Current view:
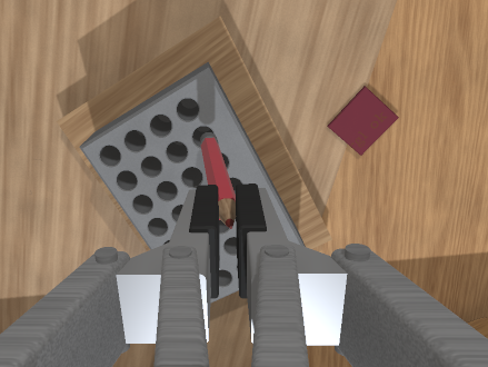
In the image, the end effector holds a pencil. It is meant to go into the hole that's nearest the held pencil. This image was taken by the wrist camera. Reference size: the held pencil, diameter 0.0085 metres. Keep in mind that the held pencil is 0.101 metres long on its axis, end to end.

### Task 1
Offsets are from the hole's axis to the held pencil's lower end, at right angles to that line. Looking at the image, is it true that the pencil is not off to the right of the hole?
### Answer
No

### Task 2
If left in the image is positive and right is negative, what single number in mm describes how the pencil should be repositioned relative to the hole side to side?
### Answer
+2.5 mm

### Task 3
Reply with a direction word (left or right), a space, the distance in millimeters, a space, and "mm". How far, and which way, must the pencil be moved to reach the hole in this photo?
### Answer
left 2.5 mm

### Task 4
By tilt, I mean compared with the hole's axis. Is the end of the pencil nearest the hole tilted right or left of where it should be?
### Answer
left
